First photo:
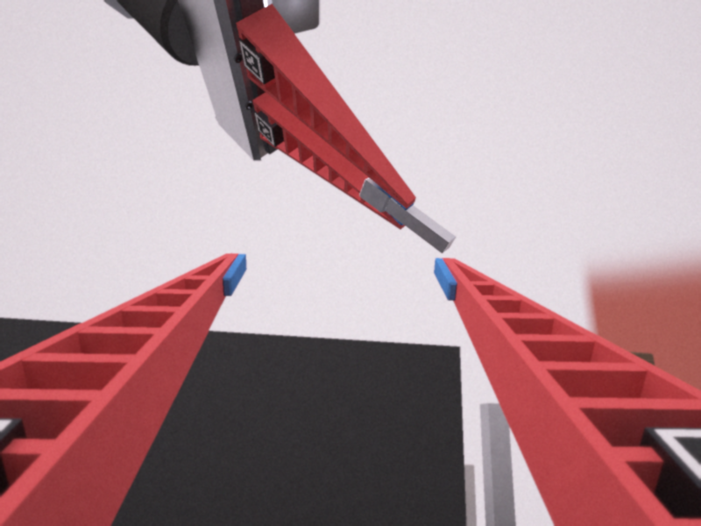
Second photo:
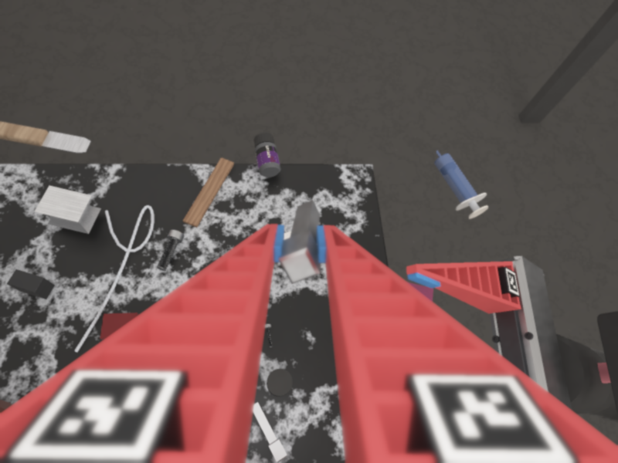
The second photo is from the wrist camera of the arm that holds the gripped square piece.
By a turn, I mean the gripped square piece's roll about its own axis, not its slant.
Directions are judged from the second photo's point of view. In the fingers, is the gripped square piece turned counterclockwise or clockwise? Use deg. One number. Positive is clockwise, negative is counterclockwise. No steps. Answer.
-26
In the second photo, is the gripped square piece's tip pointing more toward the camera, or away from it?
away
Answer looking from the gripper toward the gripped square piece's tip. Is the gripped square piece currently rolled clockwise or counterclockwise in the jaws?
counterclockwise
